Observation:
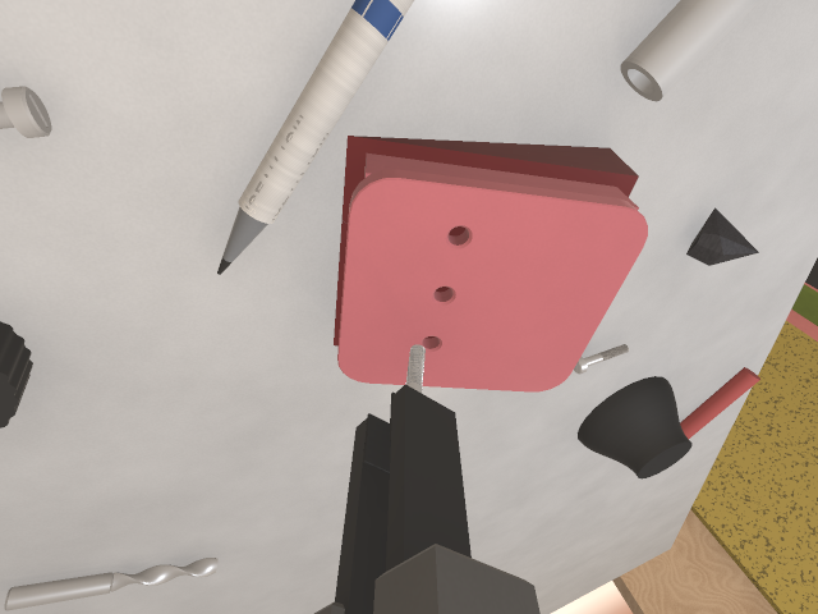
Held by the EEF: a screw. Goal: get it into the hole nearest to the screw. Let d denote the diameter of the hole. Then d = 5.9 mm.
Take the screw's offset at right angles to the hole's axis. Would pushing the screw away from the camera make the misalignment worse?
No

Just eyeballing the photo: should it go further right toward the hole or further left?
It should go further right.

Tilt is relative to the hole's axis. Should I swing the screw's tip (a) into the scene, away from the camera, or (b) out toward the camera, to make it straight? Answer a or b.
b

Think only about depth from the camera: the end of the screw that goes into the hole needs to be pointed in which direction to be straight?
Toward the camera

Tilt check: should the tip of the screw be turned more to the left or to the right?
left

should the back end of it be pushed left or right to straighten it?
right
